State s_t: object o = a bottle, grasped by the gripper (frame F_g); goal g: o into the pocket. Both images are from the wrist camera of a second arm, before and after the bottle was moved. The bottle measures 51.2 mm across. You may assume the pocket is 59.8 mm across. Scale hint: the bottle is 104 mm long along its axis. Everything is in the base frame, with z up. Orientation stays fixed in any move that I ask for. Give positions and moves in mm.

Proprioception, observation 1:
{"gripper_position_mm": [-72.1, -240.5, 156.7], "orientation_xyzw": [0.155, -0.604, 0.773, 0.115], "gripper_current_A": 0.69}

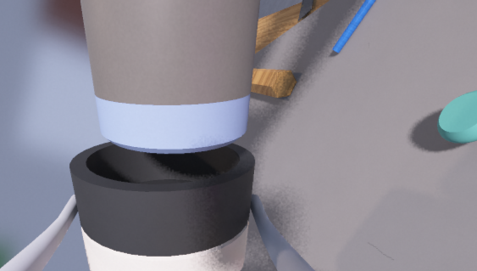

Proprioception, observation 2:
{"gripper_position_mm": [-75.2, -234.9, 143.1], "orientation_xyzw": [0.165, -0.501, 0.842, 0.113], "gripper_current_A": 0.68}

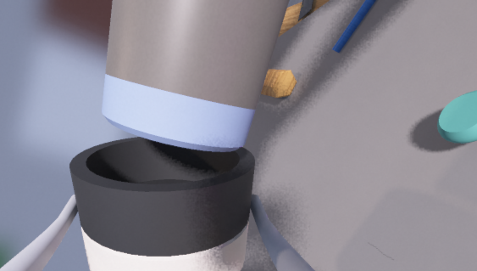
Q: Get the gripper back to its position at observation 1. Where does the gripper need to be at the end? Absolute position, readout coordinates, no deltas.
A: [-72.1, -240.5, 156.7]
